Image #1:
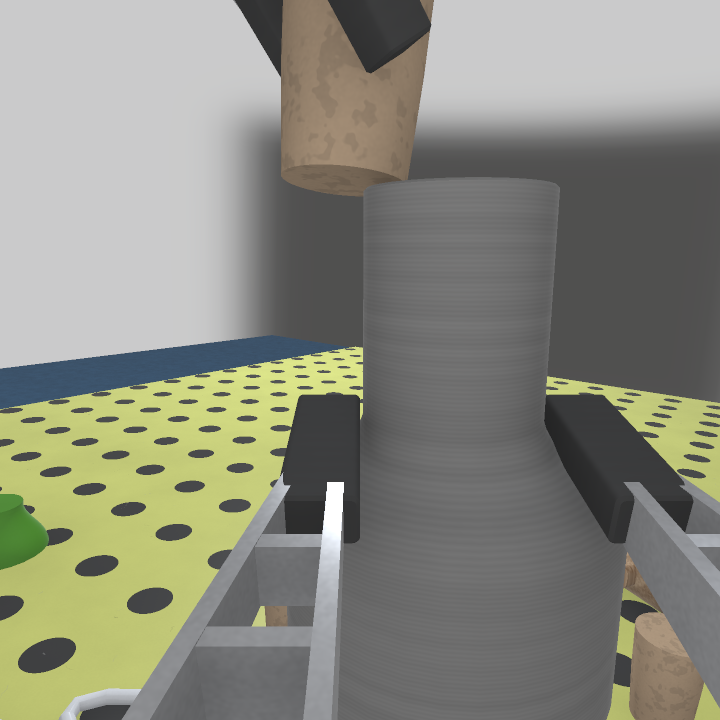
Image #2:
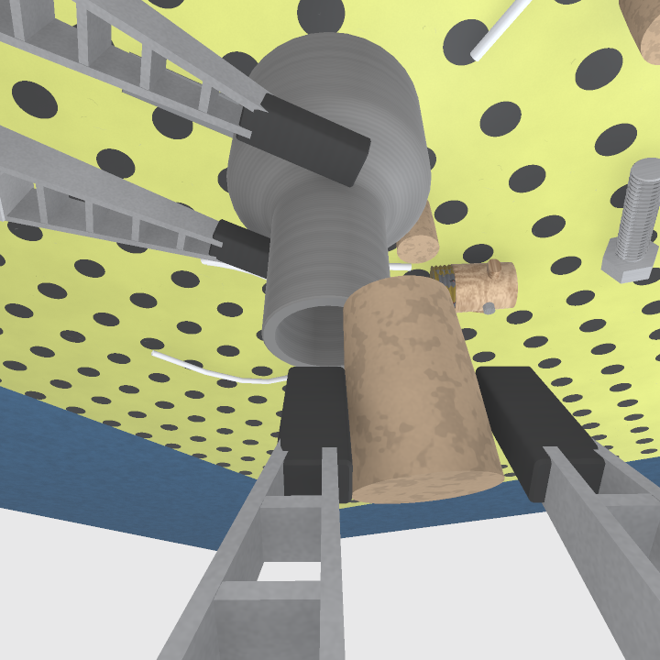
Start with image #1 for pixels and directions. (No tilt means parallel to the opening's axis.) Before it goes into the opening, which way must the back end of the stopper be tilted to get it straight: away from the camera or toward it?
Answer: The back end must be tilted 7° toward the camera.
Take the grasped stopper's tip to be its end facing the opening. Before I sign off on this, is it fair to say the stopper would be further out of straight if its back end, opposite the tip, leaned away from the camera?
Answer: Yes
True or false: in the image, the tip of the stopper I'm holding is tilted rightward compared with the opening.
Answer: False
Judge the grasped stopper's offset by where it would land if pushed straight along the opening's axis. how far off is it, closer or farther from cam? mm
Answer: farther, 7.1 mm
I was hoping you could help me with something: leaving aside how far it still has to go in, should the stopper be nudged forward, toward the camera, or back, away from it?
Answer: forward
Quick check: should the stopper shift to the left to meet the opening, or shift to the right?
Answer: It should shift to the right.
